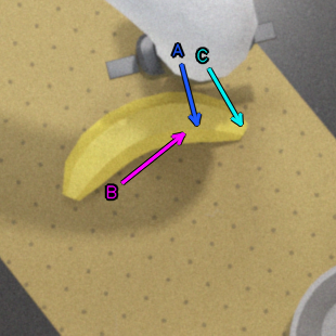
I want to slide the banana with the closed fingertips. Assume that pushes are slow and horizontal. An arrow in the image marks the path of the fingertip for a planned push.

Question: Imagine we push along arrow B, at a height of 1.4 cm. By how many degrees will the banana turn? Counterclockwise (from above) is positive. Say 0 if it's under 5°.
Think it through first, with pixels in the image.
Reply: The push goes from (123, 182) to (182, 134).
In the image, it goes mostly right.
The center of mass is at (146, 133).
The push's line passes below the center of mass.
Pushing right, below the center of mass, turns it counterclockwise.
Answer: 7
